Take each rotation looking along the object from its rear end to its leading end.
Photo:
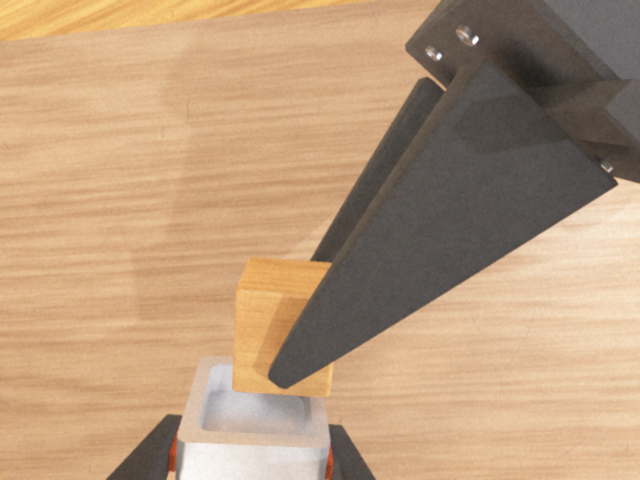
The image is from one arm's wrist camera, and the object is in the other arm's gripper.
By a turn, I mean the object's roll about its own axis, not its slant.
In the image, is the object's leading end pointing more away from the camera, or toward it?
Away

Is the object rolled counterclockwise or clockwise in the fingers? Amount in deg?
3.4° counterclockwise
